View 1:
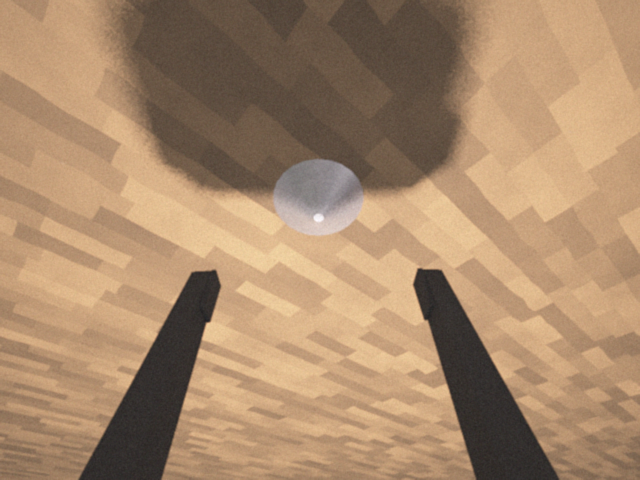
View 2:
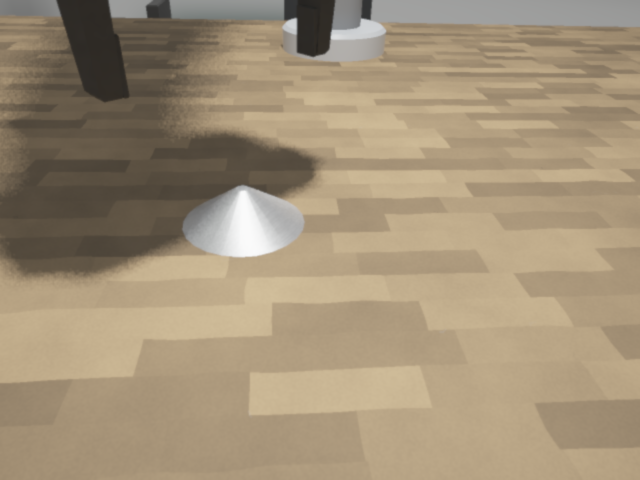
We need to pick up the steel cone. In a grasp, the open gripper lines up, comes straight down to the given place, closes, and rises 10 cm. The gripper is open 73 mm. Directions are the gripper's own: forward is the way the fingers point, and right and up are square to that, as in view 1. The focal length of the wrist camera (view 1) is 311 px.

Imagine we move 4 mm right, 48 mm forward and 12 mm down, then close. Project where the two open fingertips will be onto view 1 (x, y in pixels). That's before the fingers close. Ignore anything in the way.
(254, 224) and (395, 223)

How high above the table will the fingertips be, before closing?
9 mm

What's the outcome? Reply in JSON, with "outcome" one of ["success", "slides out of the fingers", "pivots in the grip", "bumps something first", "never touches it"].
{"outcome": "slides out of the fingers"}
